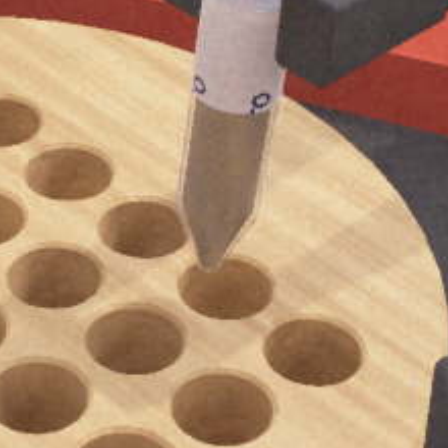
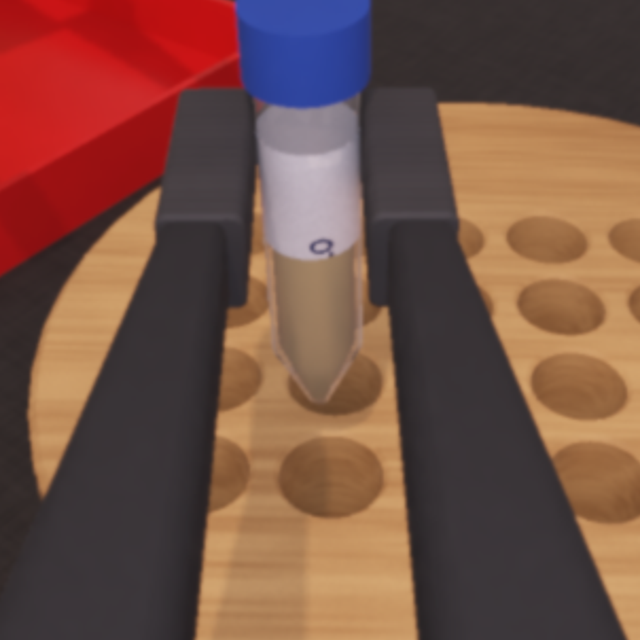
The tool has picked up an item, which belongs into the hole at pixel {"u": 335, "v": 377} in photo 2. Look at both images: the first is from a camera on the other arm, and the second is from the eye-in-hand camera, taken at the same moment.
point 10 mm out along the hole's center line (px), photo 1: [136, 294]
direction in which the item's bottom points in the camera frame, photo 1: [-0.10, 0.70, 0.70]
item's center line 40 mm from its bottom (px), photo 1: [239, 69]
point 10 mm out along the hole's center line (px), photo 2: [335, 336]

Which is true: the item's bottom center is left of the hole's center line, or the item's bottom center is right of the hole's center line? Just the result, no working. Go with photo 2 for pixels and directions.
left

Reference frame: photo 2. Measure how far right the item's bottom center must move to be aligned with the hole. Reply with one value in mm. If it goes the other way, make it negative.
2.8
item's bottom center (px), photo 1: [207, 266]
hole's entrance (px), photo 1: [134, 337]

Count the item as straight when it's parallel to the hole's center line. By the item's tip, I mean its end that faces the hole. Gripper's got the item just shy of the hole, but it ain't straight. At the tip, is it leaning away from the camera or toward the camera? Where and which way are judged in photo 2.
Away
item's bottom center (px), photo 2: [319, 395]
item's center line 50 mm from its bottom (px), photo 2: [309, 152]

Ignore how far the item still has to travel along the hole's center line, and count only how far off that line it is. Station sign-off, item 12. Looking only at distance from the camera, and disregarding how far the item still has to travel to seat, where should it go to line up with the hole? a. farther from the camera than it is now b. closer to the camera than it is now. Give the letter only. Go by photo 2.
a
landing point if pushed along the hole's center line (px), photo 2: [319, 437]

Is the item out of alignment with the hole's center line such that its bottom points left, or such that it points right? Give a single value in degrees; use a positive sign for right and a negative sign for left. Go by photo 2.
1

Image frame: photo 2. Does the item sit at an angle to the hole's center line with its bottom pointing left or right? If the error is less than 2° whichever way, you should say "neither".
neither
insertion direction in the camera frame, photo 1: [-0.04, 0.69, 0.72]
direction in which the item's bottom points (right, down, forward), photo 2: [0.01, 0.81, 0.58]
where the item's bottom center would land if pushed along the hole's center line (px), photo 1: [204, 308]
